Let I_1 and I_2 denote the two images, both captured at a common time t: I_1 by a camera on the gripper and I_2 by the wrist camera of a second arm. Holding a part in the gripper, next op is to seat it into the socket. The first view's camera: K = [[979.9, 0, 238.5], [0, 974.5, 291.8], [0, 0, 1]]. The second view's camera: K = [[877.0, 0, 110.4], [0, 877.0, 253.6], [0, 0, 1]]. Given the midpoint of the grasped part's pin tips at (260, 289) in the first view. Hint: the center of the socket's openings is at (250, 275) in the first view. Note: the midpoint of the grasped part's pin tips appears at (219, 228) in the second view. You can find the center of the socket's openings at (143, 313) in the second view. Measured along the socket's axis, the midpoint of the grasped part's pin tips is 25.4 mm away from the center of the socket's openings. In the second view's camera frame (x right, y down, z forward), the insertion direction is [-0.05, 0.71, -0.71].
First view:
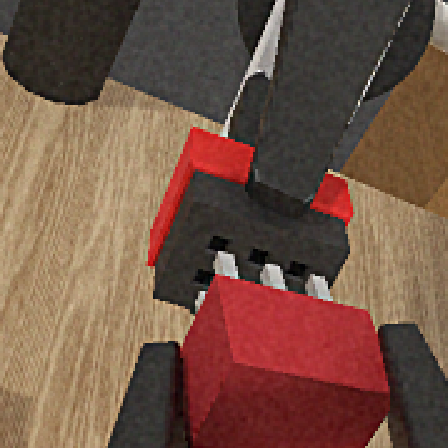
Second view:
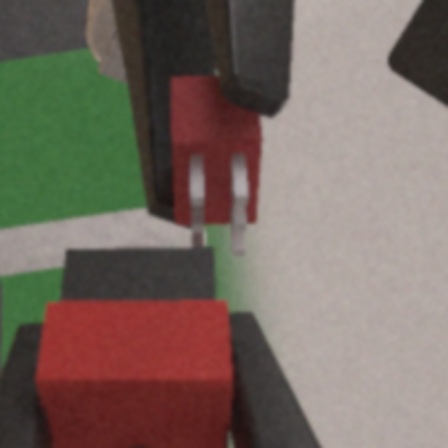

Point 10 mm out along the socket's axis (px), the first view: (251, 305)
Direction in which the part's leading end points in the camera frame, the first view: [-0.14, -0.62, 0.78]
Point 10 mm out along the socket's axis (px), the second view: (145, 270)
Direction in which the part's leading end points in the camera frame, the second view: [-0.03, 0.80, -0.61]
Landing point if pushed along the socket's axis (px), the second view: (224, 330)
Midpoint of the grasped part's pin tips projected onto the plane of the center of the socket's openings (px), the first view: (255, 210)

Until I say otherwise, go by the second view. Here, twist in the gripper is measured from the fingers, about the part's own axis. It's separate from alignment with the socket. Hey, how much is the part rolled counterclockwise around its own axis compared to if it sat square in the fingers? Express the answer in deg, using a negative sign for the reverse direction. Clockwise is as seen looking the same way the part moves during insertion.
-27.4

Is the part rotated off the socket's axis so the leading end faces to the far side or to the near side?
Far side

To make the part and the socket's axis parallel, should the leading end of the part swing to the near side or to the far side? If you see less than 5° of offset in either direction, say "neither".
Near side

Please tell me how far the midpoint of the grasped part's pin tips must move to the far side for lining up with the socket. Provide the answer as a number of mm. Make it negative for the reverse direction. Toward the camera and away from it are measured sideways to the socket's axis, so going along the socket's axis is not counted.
-4.4

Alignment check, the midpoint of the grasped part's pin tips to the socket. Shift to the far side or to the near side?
Near side

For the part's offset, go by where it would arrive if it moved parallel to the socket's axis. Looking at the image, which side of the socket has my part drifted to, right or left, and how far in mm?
Right, 13.6 mm

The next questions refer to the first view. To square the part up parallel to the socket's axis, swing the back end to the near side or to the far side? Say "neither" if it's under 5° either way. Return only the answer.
neither
